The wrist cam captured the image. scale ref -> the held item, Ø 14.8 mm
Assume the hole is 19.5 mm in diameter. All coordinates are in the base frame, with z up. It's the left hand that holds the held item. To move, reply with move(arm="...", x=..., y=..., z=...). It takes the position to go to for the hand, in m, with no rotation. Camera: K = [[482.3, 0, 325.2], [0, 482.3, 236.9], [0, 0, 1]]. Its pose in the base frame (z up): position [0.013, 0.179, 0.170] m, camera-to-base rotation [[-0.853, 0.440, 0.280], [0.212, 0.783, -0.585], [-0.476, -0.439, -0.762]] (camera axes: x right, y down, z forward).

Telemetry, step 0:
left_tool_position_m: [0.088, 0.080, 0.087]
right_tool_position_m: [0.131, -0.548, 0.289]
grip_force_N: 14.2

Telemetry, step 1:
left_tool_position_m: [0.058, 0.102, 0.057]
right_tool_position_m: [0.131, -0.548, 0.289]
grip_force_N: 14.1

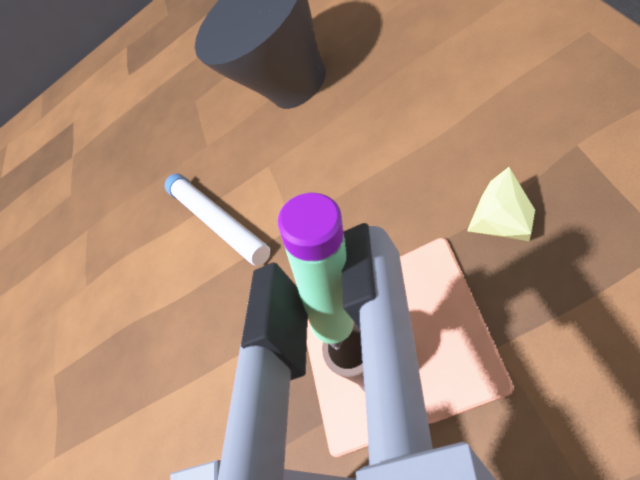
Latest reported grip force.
14.1 N
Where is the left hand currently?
[0.058, 0.102, 0.057]
